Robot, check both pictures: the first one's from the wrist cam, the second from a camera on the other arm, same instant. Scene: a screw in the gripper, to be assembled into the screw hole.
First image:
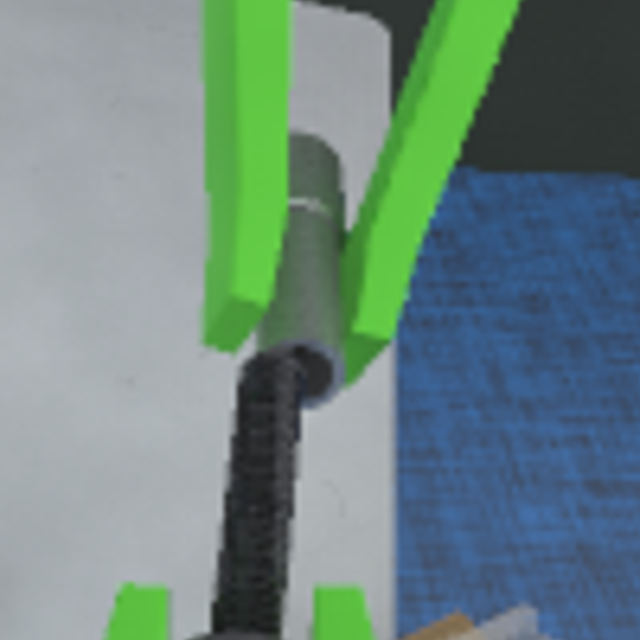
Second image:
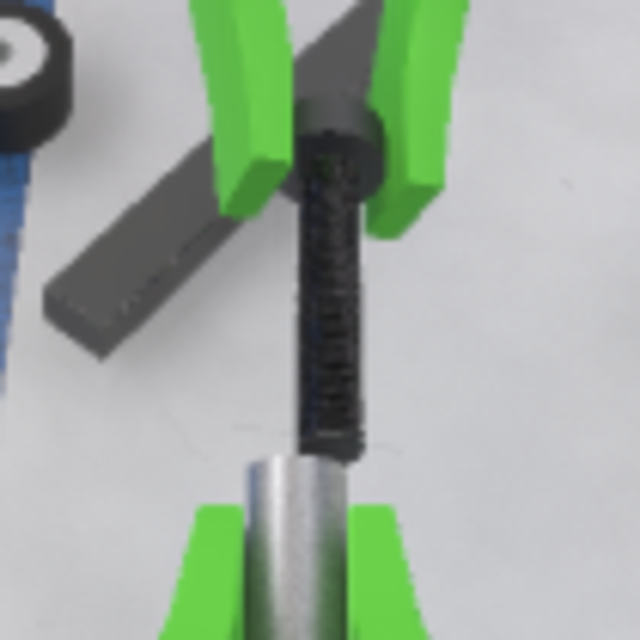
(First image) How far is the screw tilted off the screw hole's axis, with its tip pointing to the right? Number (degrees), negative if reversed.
+4
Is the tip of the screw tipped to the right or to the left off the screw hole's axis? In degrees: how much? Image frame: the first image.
4° right
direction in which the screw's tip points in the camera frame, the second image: [0.00, 0.81, -0.59]
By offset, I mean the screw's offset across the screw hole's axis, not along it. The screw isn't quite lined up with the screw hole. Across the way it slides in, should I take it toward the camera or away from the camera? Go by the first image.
away
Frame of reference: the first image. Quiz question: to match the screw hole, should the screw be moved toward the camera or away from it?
Away from it
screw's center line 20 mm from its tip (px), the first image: (259, 502)
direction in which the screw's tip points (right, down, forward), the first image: [0.08, -0.75, 0.66]
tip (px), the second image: (330, 452)
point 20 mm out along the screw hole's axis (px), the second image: (296, 307)
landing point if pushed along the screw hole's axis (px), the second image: (330, 469)
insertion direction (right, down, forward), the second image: [0.00, 0.92, -0.40]
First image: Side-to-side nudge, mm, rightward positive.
3.4 mm
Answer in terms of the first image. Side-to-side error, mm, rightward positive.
-3.4 mm
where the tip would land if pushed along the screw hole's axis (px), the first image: (272, 361)
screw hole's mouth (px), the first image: (300, 374)
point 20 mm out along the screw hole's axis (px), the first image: (302, 479)
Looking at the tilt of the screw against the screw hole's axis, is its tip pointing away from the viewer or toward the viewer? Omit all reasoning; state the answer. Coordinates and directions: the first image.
toward
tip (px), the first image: (272, 371)
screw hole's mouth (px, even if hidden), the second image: (296, 471)
